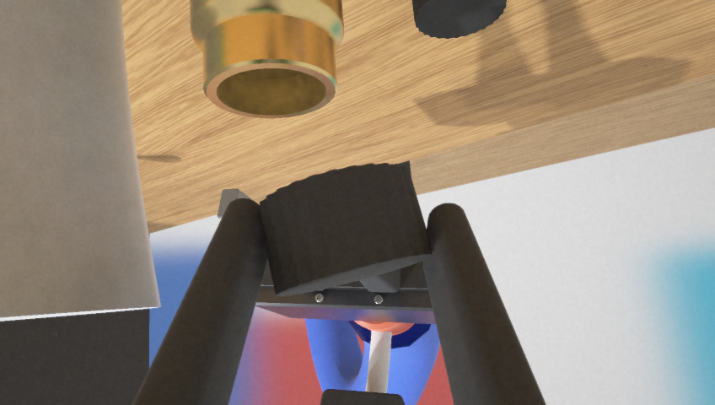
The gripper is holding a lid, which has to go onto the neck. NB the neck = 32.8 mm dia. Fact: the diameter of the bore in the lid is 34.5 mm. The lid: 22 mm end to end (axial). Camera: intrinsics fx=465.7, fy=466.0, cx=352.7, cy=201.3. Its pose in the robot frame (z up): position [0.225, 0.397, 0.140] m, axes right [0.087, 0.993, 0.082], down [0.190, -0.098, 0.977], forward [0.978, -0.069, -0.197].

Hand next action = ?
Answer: Tilt the lid's back end 9° left and 3° farther from the camera, pivoting on its leading end. Move the lid 14.0 mm left and 7.6 mm closer to the camera. Then slide it straight on.

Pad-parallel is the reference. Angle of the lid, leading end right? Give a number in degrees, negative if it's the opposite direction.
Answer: -15

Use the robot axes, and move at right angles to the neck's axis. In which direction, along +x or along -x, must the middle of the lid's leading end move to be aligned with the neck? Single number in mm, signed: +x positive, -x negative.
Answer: -9.9

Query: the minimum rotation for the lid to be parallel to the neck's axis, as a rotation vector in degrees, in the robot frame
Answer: [10, 1, 0]

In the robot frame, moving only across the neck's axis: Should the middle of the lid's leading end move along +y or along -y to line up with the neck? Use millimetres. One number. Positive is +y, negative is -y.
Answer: -12.5
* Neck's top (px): (272, 94)
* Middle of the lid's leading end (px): (334, 193)
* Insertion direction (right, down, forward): [-0.08, -0.98, 0.20]
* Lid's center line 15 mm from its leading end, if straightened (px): (338, 251)
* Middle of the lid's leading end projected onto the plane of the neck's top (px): (327, 104)
